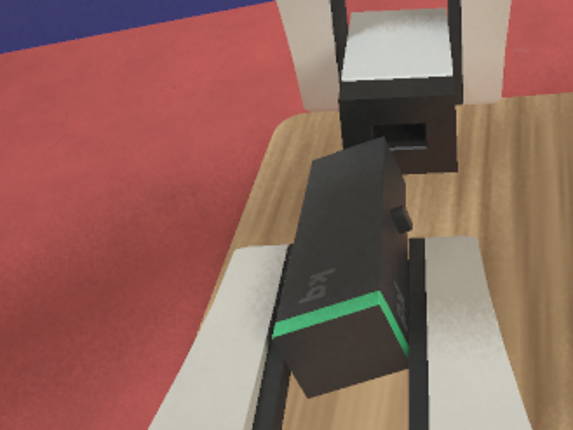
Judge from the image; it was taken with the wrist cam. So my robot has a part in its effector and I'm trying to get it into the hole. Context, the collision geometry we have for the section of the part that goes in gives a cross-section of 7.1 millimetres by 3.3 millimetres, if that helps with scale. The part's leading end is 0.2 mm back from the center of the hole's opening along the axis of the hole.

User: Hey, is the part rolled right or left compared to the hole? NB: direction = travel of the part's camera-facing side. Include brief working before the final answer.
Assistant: Across its tip, its midline runs from [339, 160] to [382, 145]
Matched to the hole, that would run from [337, 154] to [384, 152]
So it's rolled about 18° left
So: Left
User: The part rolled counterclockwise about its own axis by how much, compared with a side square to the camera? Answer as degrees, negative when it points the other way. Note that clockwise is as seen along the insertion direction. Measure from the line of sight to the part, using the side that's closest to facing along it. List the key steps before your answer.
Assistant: Across its tip, its midline runs from [339, 160] to [382, 145]
Square to the camera, that would run from [337, 151] to [384, 155]
So it's rolled about 27° counterclockwise
So: 27
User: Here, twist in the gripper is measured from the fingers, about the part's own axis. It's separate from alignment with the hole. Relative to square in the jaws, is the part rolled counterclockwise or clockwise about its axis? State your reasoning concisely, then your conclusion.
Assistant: Across its tip, its midline runs from [339, 160] to [382, 145]
Square in the fingers, that would run from [337, 154] to [384, 152]
So it's rolled about 18° counterclockwise
So: Counterclockwise
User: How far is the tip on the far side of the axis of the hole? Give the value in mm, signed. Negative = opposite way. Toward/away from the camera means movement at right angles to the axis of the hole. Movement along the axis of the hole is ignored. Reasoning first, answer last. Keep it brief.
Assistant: Tip at [360, 153], hole at [399, 137]
Gap along the axis ≈ 0.2 mm
Pushed straight in, it lands at [360, 152]
Its miss has a component of 17.4 px to the far side
Scale that way ≈ 5.7 px/mm
Offset = 17.4 / 5.7 = 3.1 mm
So: 3.1
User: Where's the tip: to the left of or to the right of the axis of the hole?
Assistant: Left
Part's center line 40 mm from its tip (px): [343, 345]
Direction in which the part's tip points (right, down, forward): [-0.03, -0.43, 0.90]
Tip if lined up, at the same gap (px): [399, 137]
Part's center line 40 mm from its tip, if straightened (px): [343, 345]
